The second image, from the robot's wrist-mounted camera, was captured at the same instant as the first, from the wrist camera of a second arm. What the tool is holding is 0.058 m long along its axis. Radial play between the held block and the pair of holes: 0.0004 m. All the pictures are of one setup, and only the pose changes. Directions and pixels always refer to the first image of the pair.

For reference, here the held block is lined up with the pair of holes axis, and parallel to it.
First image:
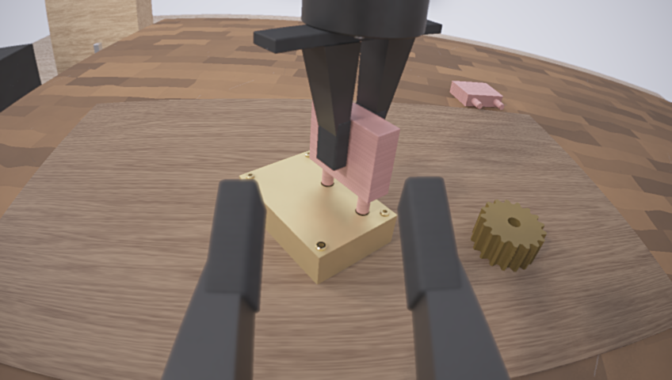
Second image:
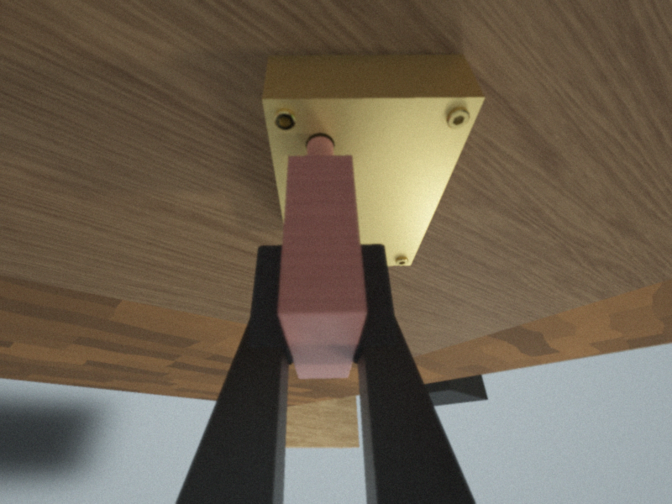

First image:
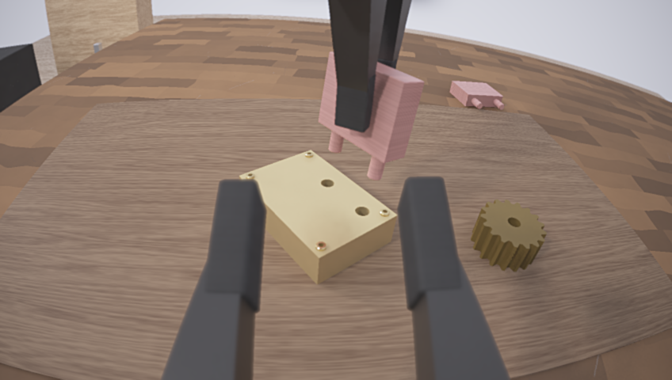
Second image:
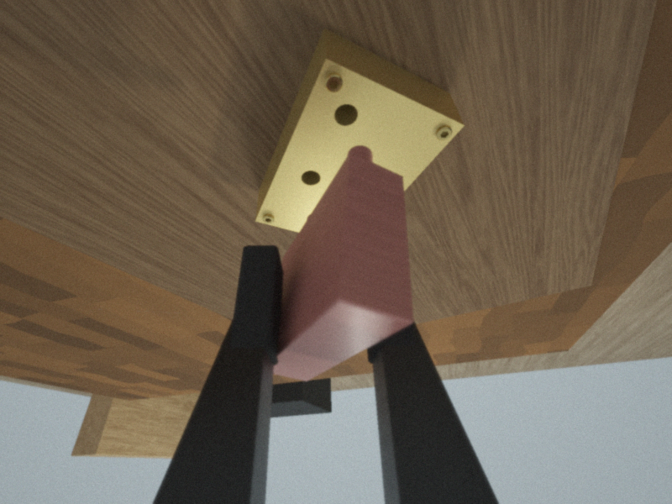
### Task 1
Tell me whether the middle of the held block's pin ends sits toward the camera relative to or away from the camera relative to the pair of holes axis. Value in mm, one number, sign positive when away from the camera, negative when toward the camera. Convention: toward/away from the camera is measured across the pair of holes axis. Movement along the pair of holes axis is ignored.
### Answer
-3.7

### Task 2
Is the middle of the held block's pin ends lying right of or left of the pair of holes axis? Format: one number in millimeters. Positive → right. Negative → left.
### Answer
3.2

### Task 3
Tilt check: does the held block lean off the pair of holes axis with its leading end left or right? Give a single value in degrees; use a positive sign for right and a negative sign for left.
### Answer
-5
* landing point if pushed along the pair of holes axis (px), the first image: (349, 200)
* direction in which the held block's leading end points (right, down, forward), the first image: [-0.16, 0.84, 0.52]

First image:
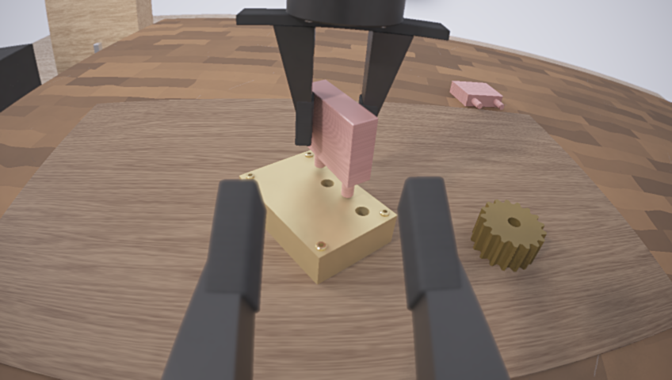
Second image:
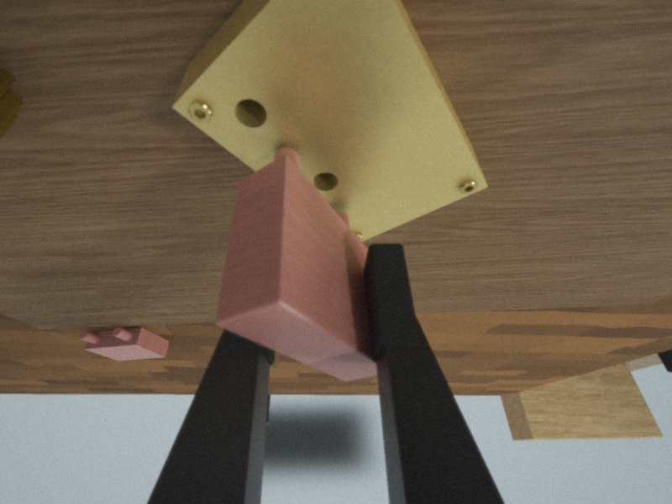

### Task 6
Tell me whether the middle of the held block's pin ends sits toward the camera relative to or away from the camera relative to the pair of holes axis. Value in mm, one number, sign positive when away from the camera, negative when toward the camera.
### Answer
14.5

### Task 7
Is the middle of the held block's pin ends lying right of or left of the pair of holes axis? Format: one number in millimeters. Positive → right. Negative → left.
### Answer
-8.1

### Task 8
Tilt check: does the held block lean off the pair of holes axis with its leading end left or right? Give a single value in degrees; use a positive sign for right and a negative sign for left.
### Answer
1
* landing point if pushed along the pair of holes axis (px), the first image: (332, 181)
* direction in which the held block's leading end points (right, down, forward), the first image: [-0.05, 0.75, 0.66]

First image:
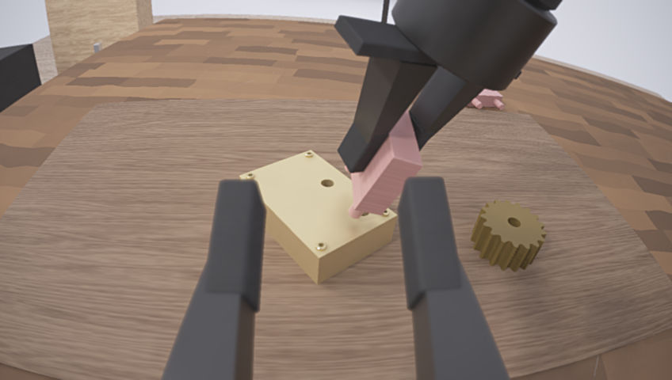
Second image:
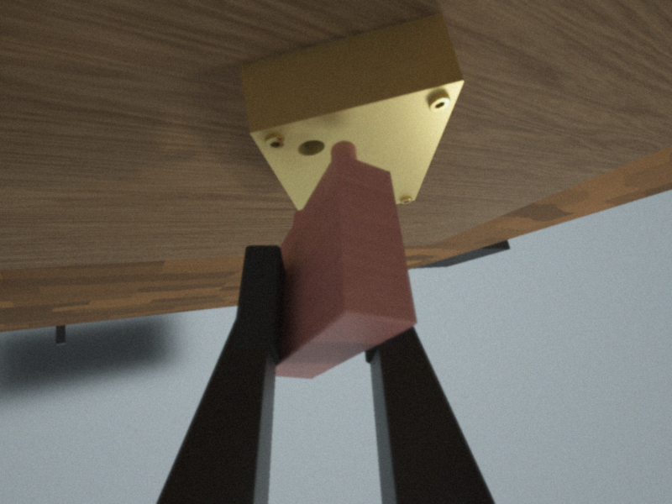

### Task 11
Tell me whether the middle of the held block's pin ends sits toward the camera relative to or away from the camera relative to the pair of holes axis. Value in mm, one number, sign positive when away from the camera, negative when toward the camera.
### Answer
-4.6

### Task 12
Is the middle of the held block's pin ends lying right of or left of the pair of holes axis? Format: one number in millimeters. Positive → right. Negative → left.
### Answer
4.3

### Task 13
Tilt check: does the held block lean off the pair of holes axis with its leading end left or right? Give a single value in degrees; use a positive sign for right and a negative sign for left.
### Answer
-19
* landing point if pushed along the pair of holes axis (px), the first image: (350, 202)
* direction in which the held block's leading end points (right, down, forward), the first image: [-0.38, 0.59, 0.71]
